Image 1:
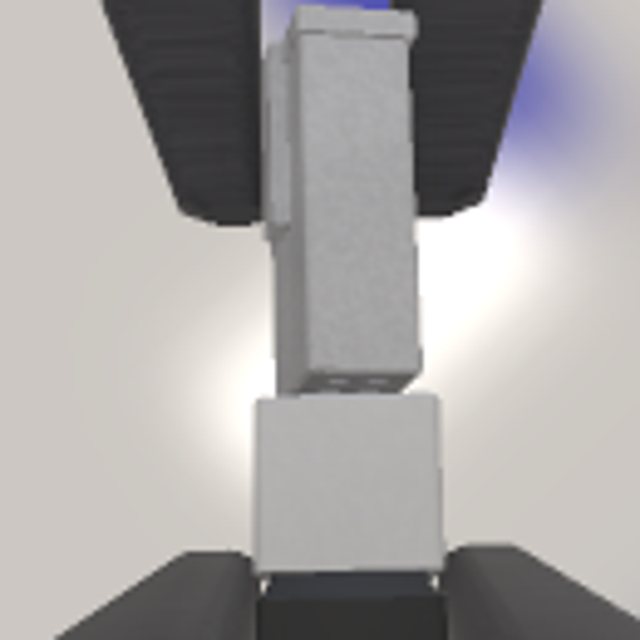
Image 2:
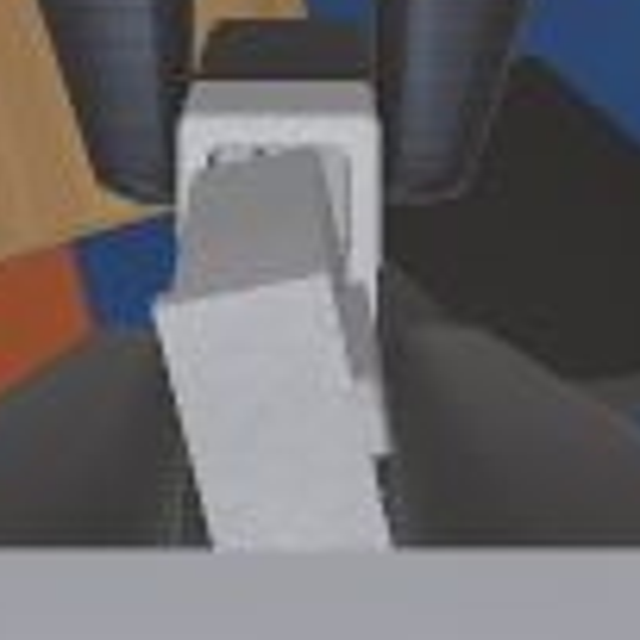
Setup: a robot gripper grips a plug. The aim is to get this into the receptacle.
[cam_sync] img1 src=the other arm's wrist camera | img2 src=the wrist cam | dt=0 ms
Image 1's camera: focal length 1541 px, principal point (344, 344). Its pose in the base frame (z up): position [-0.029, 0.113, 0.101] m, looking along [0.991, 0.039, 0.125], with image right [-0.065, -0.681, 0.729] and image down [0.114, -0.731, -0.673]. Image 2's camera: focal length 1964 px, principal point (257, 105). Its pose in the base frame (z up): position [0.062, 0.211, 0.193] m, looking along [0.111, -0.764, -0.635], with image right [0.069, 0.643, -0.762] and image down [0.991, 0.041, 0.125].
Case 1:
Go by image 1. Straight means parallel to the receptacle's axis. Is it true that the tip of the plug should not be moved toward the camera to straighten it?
Yes
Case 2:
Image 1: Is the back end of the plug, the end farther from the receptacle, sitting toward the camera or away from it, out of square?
Away from it
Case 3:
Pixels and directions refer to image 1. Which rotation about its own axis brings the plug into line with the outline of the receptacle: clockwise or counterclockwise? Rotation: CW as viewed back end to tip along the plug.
clockwise
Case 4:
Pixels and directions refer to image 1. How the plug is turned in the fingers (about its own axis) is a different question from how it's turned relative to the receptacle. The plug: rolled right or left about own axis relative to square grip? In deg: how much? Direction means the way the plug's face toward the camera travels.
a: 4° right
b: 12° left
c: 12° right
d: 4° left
c
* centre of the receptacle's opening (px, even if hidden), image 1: (346, 415)
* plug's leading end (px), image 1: (346, 395)
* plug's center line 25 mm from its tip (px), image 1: (335, 87)
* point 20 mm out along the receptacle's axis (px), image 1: (340, 161)
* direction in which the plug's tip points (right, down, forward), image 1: [0.03, 0.97, -0.24]
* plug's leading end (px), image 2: (278, 264)
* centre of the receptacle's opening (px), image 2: (278, 259)
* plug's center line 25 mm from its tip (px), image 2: (276, 417)
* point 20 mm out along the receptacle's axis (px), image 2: (273, 359)
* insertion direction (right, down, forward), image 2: [0.03, -0.20, 0.98]
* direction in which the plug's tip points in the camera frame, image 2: [0.01, -0.24, 0.97]
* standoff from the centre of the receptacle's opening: 1.5 mm
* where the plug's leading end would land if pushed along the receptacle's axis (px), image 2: (278, 258)
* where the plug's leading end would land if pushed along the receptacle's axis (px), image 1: (346, 414)
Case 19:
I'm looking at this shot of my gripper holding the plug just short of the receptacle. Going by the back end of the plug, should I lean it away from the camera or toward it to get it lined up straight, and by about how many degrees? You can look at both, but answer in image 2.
Toward the camera, 2°
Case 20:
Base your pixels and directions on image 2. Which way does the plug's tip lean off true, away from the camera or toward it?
Toward
